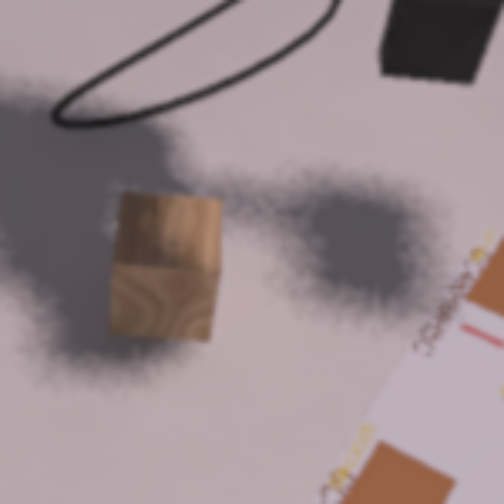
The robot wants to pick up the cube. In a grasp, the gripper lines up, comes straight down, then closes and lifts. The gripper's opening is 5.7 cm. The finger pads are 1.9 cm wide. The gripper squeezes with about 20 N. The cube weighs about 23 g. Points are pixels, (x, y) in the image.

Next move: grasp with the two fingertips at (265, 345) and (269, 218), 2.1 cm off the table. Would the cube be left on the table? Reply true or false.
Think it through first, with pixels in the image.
Way in: clear.
Between the pads: nothing. They close 0.6 cm to the side of it.
Answer: true
